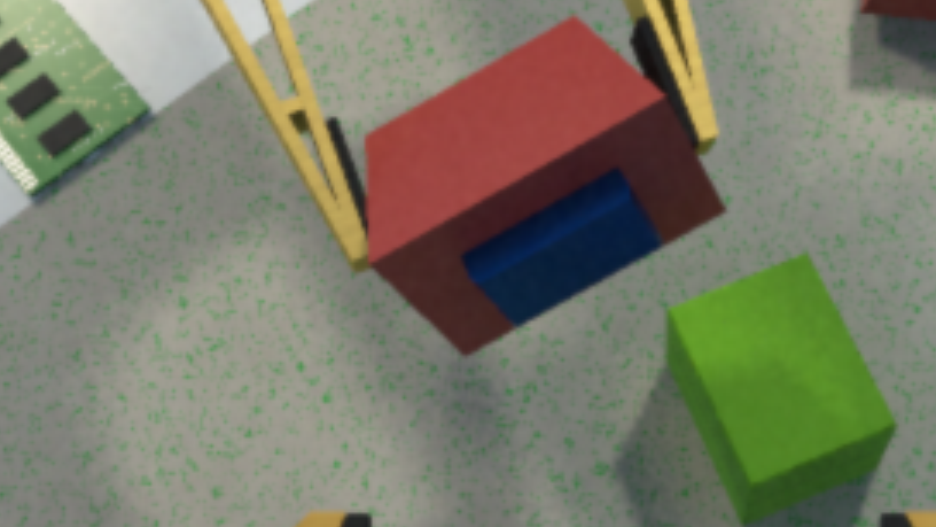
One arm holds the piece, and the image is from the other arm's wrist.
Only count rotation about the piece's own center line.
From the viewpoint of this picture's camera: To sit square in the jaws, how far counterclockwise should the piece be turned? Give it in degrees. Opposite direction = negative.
-18.3
